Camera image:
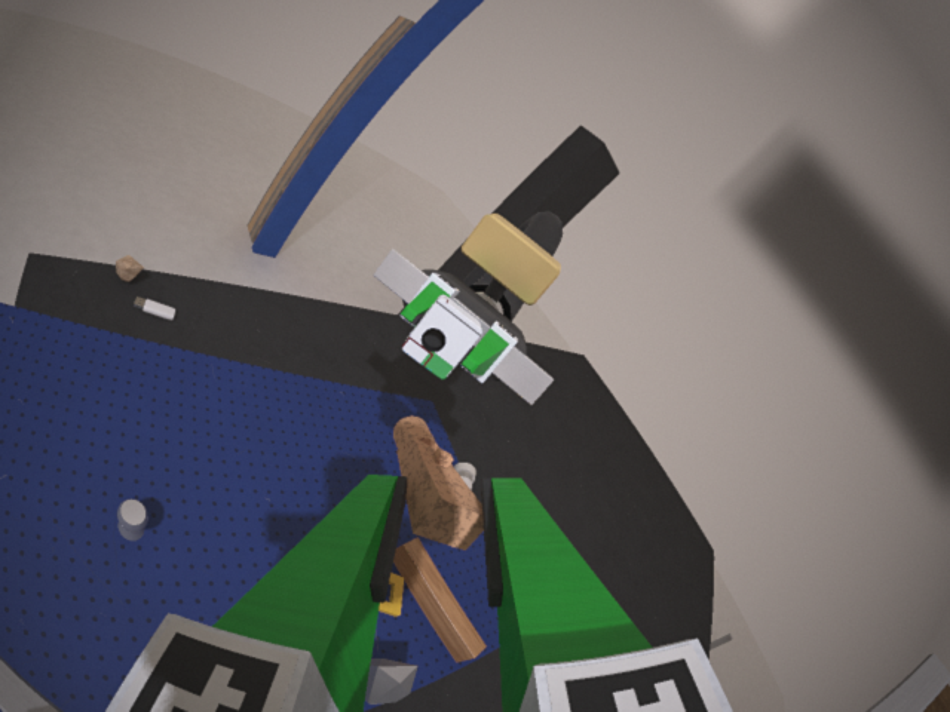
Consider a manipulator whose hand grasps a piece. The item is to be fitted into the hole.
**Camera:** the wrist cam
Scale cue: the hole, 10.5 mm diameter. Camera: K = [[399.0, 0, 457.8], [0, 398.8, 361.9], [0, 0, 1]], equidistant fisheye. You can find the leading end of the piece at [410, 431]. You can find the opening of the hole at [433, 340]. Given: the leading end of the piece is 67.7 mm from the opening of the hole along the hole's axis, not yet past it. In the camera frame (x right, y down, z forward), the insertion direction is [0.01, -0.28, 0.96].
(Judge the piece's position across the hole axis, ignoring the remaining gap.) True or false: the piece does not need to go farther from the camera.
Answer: True

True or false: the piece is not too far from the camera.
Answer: False

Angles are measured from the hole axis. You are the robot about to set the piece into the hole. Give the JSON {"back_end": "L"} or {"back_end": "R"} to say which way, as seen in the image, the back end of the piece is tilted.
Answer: {"back_end": "R"}

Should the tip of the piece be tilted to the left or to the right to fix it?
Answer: The tip should be tilted to the right.

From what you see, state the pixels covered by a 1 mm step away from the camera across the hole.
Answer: 2.3

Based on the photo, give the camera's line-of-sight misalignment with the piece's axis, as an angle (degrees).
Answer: 32°

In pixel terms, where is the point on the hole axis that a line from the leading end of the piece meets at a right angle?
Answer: [415, 398]
